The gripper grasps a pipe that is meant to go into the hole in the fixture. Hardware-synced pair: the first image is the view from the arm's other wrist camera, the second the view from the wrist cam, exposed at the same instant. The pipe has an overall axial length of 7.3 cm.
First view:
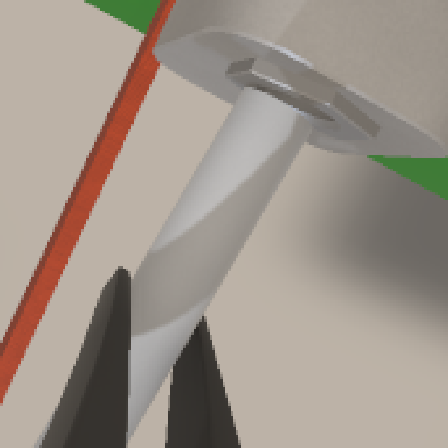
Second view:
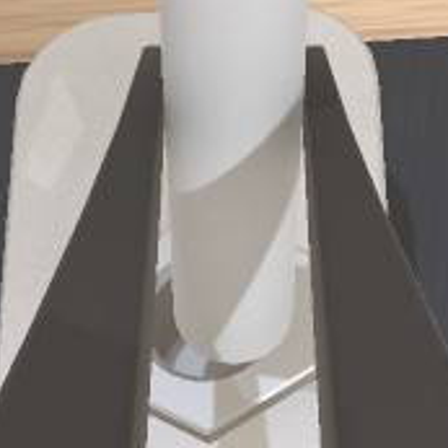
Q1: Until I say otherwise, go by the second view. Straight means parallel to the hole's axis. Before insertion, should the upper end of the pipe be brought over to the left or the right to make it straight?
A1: left

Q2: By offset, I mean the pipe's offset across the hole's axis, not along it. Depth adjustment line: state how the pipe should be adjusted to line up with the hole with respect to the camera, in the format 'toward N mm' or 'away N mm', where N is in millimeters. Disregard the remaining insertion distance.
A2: away 1 mm

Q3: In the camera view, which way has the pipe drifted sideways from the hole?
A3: To the right

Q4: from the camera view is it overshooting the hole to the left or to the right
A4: to the right
